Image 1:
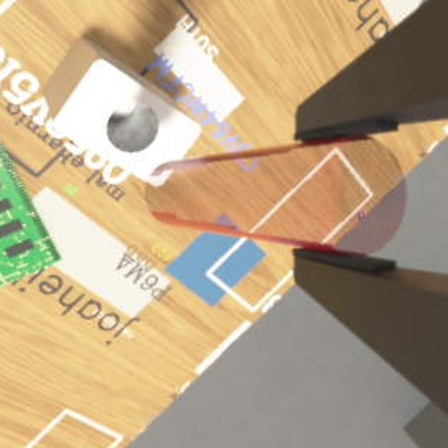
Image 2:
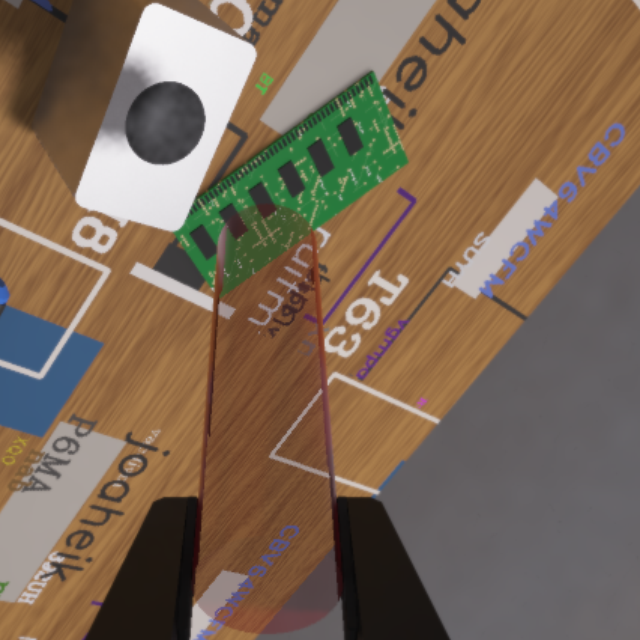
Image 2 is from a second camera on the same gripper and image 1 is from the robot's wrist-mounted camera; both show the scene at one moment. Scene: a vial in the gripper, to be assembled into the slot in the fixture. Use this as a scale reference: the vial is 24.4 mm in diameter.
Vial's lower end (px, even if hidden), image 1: (176, 193)
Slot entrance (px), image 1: (132, 128)
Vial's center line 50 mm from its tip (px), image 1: (236, 193)
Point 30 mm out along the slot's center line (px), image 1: (148, 151)
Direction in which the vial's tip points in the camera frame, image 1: [-0.47, 0.00, 0.88]
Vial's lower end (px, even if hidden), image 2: (267, 247)
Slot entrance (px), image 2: (166, 124)
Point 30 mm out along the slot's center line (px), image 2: (203, 167)
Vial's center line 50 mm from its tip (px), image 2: (267, 371)
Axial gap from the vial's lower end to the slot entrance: 74 mm
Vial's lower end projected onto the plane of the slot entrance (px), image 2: (164, 128)
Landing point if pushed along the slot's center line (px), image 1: (130, 127)
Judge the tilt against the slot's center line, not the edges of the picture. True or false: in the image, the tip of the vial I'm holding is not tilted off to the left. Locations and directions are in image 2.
True
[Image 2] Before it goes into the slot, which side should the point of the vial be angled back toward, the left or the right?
It should be angled back toward the left.
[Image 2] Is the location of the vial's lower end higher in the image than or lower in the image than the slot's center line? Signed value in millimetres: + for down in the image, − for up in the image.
1
